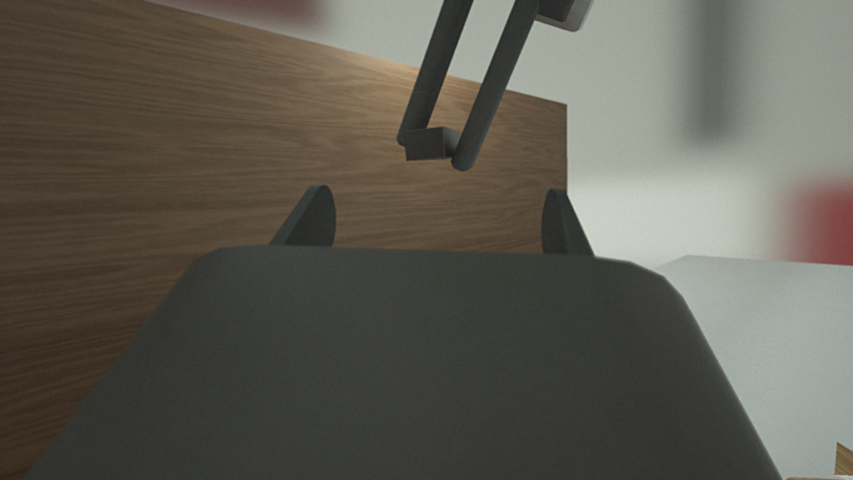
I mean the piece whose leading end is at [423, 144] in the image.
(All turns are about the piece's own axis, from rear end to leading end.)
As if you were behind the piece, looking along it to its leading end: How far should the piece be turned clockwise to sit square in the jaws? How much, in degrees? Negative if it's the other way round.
-28
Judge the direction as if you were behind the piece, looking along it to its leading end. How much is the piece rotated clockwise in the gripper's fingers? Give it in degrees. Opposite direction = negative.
+28
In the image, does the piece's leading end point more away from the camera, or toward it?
toward
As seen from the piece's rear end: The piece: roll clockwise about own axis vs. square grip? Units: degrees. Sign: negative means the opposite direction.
+28
